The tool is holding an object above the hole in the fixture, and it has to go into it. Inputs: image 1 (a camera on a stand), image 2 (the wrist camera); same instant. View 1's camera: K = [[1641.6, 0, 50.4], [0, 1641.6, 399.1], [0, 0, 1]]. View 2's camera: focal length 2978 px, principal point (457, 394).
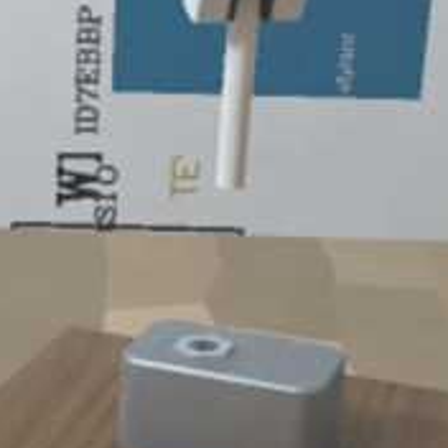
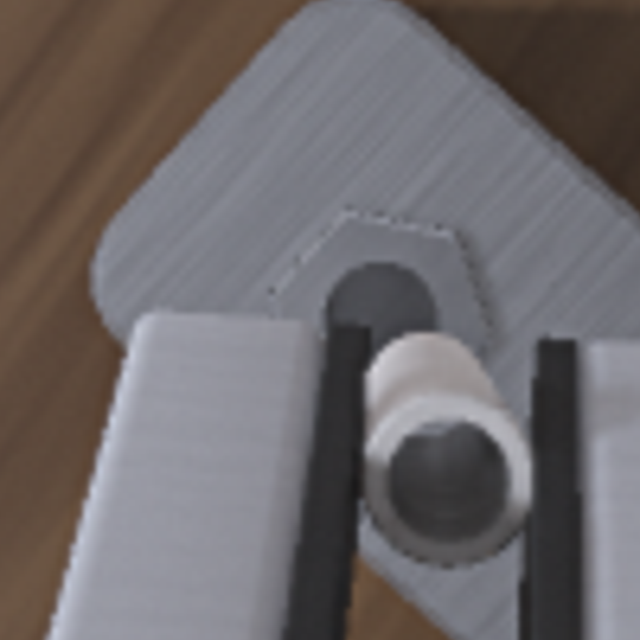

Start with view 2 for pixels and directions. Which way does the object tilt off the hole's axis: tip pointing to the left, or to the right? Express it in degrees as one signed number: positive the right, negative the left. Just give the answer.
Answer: -2

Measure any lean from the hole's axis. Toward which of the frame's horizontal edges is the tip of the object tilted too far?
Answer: Toward the bottom edge

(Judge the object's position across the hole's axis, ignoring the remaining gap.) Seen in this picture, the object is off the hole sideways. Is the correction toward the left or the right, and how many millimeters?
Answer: Toward the left, 3.8 mm

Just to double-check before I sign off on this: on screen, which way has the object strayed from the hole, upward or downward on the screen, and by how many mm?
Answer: Downward, 1.4 mm

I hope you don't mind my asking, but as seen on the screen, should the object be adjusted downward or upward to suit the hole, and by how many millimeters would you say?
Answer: Upward, 1.4 mm
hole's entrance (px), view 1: (203, 345)
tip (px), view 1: (230, 185)
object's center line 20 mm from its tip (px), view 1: (236, 104)
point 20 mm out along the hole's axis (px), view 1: (208, 271)
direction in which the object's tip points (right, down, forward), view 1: [-0.04, 0.93, 0.38]
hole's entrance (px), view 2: (380, 319)
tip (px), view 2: (426, 393)
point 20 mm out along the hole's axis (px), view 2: (371, 340)
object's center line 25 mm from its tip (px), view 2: (435, 426)
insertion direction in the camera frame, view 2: [0.00, -0.09, 1.00]
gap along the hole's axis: 42.3 mm
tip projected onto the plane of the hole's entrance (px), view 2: (434, 338)
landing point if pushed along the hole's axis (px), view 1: (220, 345)

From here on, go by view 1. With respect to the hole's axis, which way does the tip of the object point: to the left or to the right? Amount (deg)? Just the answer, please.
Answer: 1° left

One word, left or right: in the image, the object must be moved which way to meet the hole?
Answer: left
